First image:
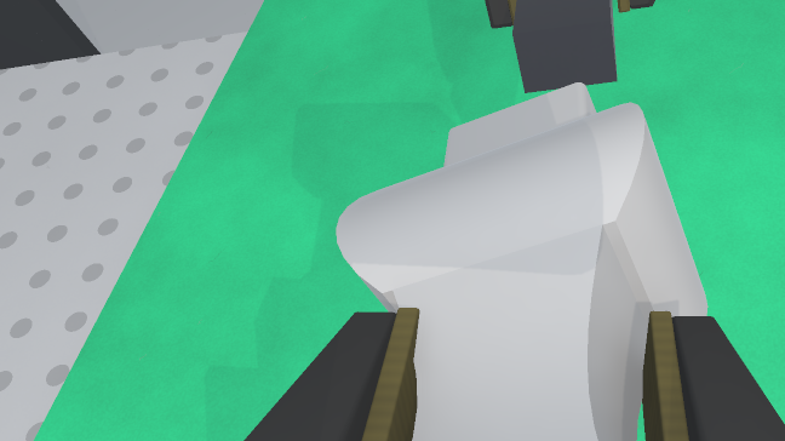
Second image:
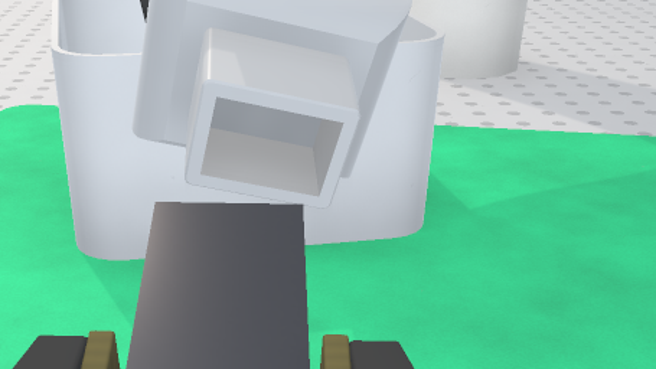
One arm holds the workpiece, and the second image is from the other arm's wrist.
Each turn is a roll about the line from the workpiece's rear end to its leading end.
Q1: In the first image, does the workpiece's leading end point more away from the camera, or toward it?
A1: Away

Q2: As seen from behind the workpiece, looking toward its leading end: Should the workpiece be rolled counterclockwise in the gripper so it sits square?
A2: No

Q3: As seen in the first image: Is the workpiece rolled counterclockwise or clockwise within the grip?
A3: Counterclockwise

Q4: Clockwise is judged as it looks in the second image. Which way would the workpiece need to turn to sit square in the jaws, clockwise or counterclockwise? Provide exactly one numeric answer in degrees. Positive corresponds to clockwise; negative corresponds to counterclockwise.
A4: -21

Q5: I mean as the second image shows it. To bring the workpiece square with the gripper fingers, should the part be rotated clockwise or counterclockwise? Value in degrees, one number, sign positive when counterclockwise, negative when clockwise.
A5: 21
